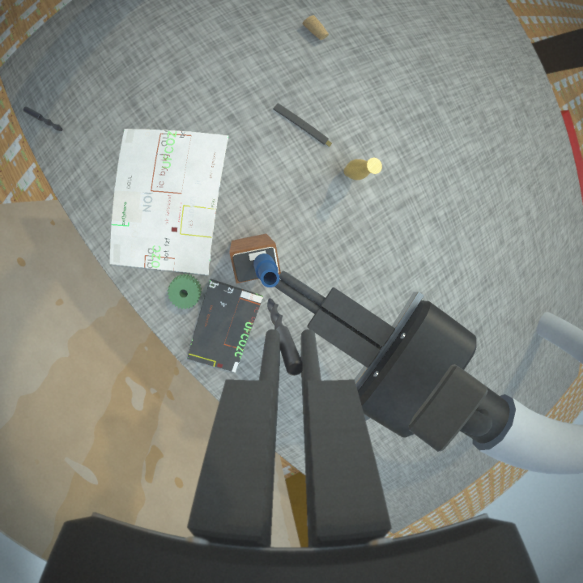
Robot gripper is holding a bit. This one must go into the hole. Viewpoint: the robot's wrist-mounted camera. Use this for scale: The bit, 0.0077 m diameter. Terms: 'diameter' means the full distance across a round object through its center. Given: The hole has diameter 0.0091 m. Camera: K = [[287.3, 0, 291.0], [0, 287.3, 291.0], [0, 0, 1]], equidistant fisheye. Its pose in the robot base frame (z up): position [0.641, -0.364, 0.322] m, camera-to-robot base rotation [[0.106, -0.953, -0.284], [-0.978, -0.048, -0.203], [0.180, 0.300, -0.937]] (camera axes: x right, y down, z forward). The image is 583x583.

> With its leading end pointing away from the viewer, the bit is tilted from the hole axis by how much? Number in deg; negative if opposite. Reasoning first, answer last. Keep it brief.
Leading end at (271, 302)
50 mm back along its center line: (282, 334)
If it were straight, that would be at (282, 334)
The difference has a component of 0.0 px away from the viewer
At about 1.66 px/mm, that's 0.0 / 1.66 = 0.0 mm
Its rear end leans asin(0.0 / 50) = 0° that way
Answer: 0

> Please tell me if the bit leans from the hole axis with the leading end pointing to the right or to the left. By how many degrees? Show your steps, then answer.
Leading end at (271, 302)
50 mm back along its center line: (282, 334)
If it were straight, that would be at (282, 334)
The difference has a component of 0.0 px to the left
At about 1.88 px/mm, that's 0.0 / 1.88 = 0.0 mm
Its rear end leans asin(0.0 / 50) = 0° that way
Answer: 0 degrees

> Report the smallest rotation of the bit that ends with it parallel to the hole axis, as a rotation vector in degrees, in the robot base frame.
[0, 0, 0]

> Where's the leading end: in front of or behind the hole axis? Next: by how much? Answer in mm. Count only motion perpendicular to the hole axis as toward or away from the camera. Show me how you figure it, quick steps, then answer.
Leading end at (271, 302), hole at (270, 278)
Gap along the axis ≈ 0.1 mm
Pushed straight in, it lands at (271, 302)
Its miss has a component of 23.2 px away from the viewer
Scale that way ≈ 1.39 px/mm
Offset = 23.2 / 1.39 = 16.7 mm
Answer: behind, 16.7 mm

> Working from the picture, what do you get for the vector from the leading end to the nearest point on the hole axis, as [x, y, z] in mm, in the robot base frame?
[17.1, 2.7, 0.0]
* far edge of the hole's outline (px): (272, 284)
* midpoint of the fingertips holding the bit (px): (290, 347)
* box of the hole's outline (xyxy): [263, 271, 276, 284]
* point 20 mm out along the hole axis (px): (273, 286)
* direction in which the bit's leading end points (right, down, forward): [-0.18, -0.30, 0.94]
